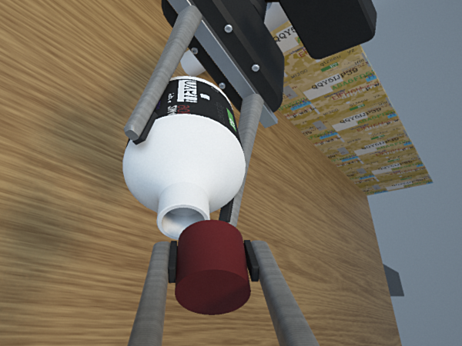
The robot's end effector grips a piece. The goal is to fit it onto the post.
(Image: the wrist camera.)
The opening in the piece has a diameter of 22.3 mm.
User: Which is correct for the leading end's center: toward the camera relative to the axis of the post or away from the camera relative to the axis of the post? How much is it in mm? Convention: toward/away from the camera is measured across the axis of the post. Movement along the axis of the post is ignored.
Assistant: away, 5.3 mm
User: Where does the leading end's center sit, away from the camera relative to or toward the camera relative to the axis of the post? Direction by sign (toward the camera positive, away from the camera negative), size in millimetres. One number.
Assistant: -5.3
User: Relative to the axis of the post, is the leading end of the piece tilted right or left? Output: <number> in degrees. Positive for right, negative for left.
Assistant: 1
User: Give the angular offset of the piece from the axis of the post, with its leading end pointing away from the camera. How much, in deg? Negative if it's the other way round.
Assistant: 2
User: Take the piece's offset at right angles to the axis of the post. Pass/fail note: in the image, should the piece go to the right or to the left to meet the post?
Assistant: To the left
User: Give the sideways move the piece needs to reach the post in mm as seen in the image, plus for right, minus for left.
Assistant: -10.5 mm
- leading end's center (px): [210, 242]
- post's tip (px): [183, 223]
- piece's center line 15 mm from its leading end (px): [211, 275]
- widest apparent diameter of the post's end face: 51 px
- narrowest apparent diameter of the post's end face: 36 px
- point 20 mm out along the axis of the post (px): [182, 266]
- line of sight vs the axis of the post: 47°
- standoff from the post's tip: 5.6 mm
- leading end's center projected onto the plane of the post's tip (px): [209, 231]
